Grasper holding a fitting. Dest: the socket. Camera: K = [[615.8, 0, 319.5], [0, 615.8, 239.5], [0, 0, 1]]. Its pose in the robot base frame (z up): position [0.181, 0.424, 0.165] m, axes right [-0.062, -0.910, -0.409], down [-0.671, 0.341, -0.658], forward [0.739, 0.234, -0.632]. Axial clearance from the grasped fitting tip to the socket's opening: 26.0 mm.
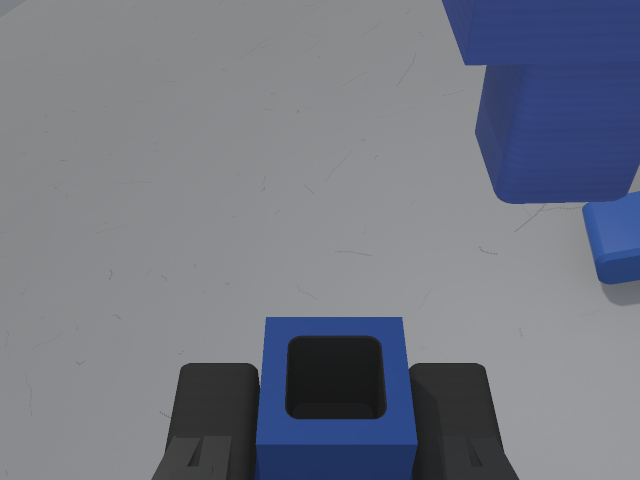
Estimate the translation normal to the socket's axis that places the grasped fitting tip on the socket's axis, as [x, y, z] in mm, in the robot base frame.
[-0.5, 14.2, 6.3]
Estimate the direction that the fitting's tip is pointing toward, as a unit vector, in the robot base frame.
[0.03, 0.38, -0.92]
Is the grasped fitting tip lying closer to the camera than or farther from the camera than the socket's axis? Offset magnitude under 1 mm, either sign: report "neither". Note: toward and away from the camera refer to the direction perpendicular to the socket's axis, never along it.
Farther
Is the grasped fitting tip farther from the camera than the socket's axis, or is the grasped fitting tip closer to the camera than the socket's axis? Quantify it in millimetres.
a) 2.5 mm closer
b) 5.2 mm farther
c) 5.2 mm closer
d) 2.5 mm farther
b
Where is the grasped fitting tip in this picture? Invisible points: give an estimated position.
[545, 164]
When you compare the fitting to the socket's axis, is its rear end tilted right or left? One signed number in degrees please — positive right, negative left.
-1
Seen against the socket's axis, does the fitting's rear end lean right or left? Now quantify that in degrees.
Left, 1°
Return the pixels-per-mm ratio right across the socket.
9.6
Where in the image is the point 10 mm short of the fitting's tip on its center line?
[580, 39]
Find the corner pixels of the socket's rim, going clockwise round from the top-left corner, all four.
[289, 336], [379, 336], [386, 418], [286, 418]
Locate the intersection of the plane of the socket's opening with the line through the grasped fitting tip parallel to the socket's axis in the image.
[482, 363]
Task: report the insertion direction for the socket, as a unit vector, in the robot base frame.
[0.03, 0.41, -0.91]
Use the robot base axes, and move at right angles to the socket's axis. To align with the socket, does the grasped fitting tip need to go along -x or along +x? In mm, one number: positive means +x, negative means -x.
-0.5
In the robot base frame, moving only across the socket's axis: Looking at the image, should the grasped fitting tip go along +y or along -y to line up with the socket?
+y
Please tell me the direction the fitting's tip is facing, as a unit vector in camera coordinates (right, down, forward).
[0.03, 0.72, 0.70]
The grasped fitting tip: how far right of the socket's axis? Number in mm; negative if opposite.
14.6
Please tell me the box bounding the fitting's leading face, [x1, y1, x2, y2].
[474, 129, 626, 204]
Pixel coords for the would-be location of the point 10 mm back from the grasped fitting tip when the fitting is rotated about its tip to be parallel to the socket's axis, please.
[585, 39]
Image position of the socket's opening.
[335, 375]
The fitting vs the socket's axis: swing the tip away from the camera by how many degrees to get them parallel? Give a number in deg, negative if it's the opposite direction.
0
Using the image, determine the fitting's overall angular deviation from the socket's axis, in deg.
2°
